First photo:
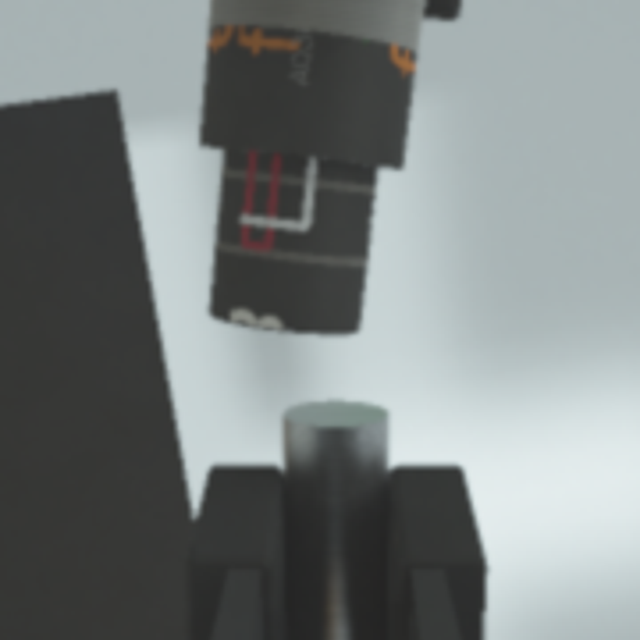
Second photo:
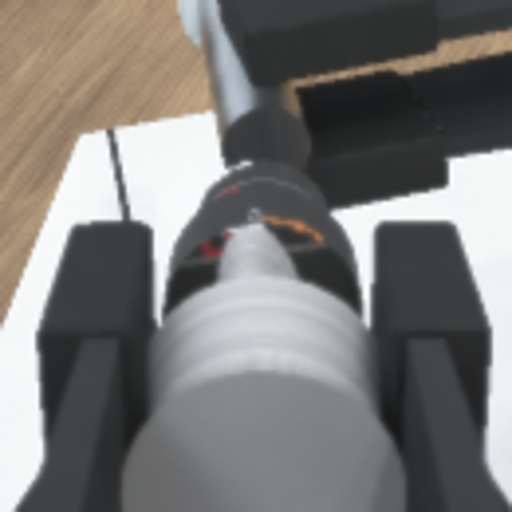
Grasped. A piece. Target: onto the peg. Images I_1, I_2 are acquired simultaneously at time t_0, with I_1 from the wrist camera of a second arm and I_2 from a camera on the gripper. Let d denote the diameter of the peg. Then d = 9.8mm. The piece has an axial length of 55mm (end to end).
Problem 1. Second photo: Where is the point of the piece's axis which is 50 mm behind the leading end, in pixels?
[263, 463]
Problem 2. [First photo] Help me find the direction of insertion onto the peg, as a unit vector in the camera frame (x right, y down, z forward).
[0.00, 0.95, 0.30]
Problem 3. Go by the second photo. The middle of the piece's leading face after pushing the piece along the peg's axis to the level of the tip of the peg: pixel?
[255, 190]
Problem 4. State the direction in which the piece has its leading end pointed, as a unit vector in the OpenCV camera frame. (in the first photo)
[-0.11, 0.97, 0.22]
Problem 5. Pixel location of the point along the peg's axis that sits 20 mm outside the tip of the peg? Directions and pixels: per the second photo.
[286, 232]
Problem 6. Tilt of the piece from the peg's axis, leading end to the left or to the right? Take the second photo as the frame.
right
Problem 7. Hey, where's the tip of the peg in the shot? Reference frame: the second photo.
[265, 149]
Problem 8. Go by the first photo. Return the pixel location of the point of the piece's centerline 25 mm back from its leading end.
[313, 36]
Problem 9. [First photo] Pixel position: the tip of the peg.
[336, 413]
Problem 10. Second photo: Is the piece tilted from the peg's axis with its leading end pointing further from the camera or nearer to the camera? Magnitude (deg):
further, 6.7°
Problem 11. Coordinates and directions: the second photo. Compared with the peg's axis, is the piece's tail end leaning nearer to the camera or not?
yes
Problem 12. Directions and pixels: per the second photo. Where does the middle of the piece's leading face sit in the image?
[262, 222]
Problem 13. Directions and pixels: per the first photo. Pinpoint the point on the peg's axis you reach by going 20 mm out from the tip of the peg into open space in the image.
[336, 189]
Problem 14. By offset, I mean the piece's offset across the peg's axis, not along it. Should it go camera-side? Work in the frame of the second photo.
Yes.
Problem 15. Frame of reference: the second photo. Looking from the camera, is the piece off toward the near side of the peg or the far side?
Far side
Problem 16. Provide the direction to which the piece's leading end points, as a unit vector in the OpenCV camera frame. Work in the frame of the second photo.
[0.03, -0.39, 0.92]
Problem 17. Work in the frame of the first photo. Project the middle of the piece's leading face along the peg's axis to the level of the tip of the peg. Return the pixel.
[285, 408]
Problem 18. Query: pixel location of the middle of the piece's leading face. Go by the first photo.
[284, 324]
